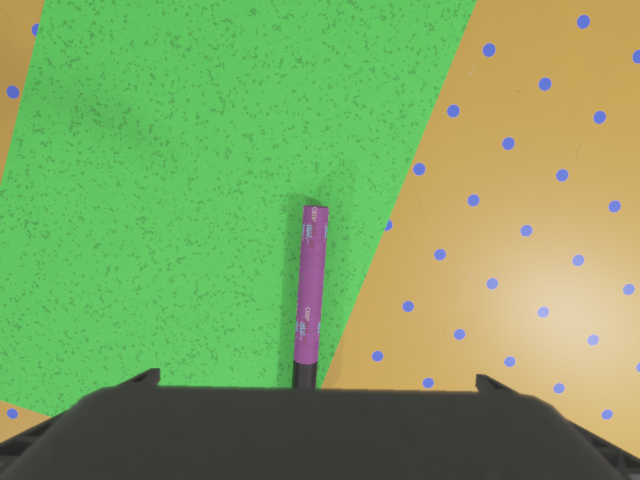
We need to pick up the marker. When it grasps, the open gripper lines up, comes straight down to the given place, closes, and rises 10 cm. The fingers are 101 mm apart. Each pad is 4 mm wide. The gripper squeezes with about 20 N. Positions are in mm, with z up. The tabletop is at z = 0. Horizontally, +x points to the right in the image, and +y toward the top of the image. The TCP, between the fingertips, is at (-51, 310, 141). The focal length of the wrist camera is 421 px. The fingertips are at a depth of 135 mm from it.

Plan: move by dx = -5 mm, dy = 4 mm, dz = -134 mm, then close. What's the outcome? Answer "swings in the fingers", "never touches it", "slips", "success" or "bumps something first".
success
